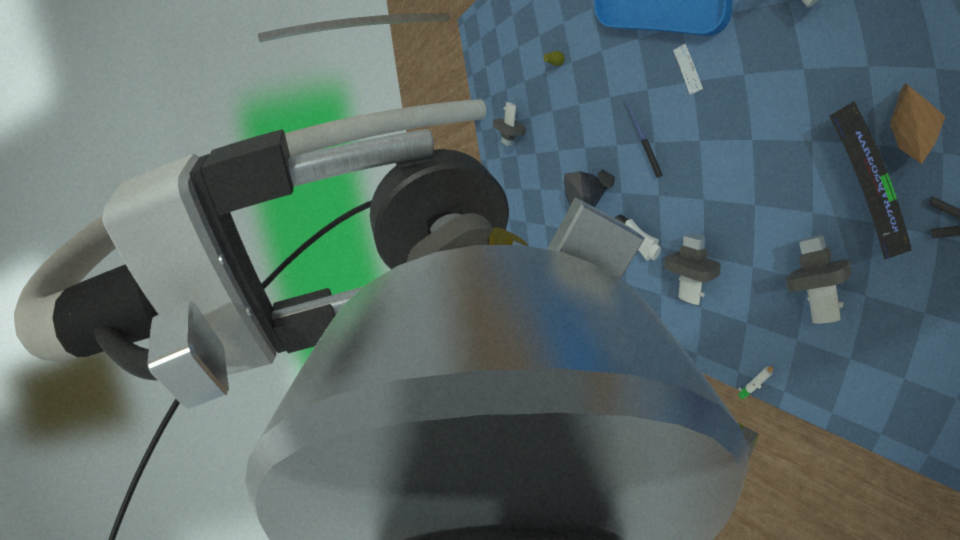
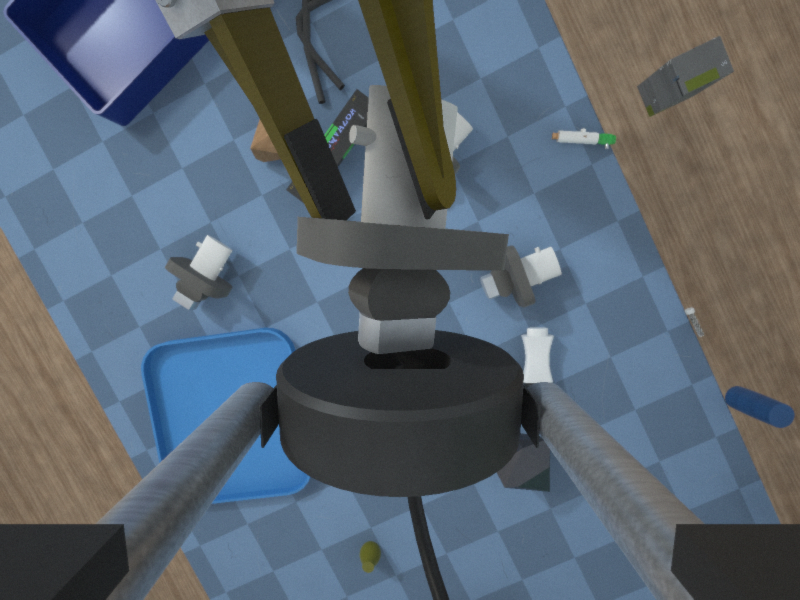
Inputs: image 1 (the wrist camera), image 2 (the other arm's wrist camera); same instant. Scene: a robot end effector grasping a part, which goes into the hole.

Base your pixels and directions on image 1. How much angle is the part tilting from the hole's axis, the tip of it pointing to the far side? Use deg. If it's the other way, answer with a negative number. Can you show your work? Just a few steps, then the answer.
If it were straight, the part would be seen about 39° from end-on
It's seen about 43° from end-on
Its tail end leans 43 - 39 = 4° to the far side, so its tip points to the near side
Final answer: -4

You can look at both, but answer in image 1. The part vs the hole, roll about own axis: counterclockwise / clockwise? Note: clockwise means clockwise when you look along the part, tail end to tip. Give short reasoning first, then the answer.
Across its tip, its midline runs from (436, 241) to (464, 221)
Matched to the hole, that would run from (433, 234) to (466, 227)
So it's rolled about 30° counterclockwise
Final answer: Counterclockwise

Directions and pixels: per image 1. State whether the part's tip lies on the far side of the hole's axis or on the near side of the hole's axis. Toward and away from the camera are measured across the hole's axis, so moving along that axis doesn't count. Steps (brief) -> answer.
Image 1: tip at (450, 231), hole at (443, 234)
Image 2: tip at (395, 344), hole at (407, 359)
Let g be the gap along the axis, d the offset away from image 1's camera, and s the offset to the right in image 1
s ≈ 3.5 mm
In image 1 it looks 0.2 mm out along the axis: 0.62 g + 0.78 d - 0.01 s = 0.2
In image 2 it looks 4.2 mm out along the axis: 0.94 g + 0.12 d + 0.31 s = 4.2
Solving: g = 3.6 mm, d = -2.6 mm
Final answer: Near side

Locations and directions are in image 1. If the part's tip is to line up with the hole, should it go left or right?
Left
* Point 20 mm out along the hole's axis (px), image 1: (455, 258)
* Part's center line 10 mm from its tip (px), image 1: (456, 244)
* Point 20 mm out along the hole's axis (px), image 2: (407, 292)
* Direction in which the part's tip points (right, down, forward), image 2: [-0.08, 0.98, 0.19]
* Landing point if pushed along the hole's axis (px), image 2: (395, 356)
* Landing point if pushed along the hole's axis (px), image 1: (447, 227)
